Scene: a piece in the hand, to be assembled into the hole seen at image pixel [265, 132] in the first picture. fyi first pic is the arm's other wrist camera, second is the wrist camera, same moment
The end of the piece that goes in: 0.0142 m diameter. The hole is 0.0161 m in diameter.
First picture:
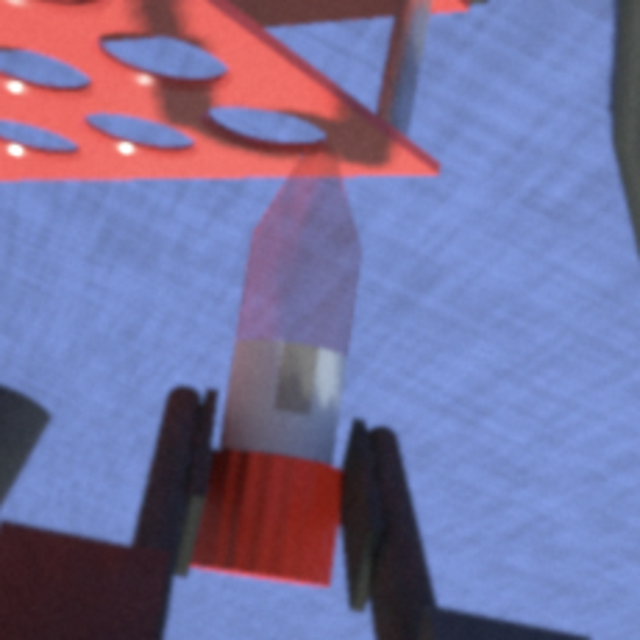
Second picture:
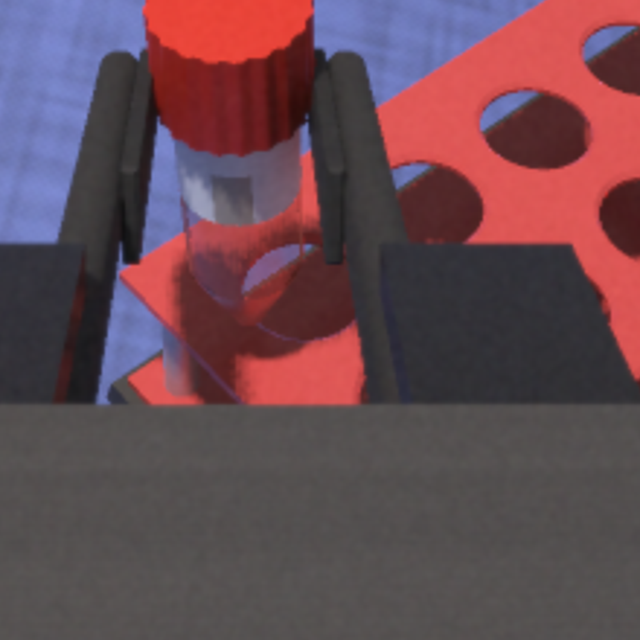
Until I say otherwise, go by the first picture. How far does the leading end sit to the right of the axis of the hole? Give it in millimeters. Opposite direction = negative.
7.5
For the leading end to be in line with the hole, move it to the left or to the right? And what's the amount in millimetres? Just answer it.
7.5 mm left
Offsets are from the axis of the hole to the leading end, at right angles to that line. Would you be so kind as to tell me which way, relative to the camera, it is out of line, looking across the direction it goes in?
Toward the camera
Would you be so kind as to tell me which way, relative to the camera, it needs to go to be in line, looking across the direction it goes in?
Away from the camera
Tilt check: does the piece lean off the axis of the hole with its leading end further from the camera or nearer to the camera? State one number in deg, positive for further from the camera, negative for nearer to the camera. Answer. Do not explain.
1
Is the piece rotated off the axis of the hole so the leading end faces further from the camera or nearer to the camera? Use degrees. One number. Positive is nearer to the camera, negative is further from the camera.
-1
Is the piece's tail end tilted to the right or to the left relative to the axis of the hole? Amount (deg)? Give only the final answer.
3 degrees right
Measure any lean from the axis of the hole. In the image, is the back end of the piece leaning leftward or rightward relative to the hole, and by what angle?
Rightward, 3°
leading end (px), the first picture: (320, 149)
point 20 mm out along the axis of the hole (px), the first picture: (235, 276)
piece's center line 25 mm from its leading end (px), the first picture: (292, 338)
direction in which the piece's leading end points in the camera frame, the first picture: [0.14, -0.97, 0.19]
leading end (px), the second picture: (249, 314)
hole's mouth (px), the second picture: (303, 285)
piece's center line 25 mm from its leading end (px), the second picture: (240, 187)
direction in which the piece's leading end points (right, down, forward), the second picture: [0.05, 0.74, 0.67]
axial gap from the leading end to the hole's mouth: 2.9 mm
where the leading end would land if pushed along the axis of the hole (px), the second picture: (248, 328)
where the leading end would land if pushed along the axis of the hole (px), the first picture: (324, 128)
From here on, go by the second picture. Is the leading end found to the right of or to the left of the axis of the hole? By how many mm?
6.9 mm left
